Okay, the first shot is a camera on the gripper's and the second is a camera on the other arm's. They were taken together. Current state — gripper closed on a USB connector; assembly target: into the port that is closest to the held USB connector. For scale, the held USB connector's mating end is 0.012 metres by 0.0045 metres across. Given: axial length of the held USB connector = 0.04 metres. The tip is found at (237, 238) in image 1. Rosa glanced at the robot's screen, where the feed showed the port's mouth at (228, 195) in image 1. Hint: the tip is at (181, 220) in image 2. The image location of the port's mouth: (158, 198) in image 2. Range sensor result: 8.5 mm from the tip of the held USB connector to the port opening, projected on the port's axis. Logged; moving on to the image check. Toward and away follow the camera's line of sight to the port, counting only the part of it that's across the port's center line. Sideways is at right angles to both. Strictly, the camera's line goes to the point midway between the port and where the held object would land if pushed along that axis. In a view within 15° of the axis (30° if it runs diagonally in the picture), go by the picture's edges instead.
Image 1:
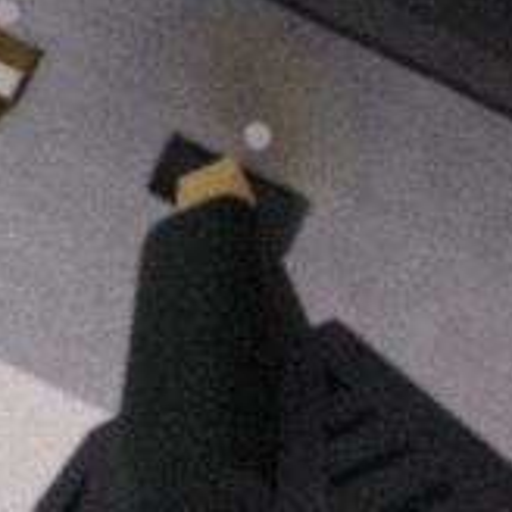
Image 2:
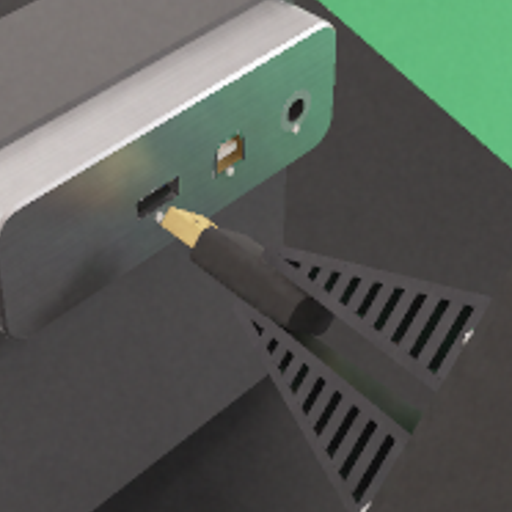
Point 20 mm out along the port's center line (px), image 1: (211, 307)
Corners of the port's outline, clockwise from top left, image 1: (172, 131), (313, 201), (285, 259), (144, 189)
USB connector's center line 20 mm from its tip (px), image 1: (239, 387)
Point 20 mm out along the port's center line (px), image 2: (223, 241)
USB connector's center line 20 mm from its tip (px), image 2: (244, 266)
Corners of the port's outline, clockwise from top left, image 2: (136, 202), (178, 176), (178, 194), (137, 220)
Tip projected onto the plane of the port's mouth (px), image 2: (154, 202)
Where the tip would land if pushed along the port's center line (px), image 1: (243, 195)
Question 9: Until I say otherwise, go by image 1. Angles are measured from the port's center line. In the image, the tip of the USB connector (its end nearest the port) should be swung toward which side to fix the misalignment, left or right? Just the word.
right
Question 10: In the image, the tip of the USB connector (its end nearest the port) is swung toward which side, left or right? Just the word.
left
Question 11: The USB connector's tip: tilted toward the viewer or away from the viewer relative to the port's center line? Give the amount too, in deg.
3° toward
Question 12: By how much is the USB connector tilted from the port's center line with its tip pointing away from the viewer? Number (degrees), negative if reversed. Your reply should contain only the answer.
-3
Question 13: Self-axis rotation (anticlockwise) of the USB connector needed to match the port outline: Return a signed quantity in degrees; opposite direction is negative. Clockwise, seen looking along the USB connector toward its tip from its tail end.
+41
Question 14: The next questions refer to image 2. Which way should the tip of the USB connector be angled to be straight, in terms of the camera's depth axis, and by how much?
Toward the camera, 4°
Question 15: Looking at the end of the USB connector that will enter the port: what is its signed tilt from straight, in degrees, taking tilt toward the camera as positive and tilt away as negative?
-4°
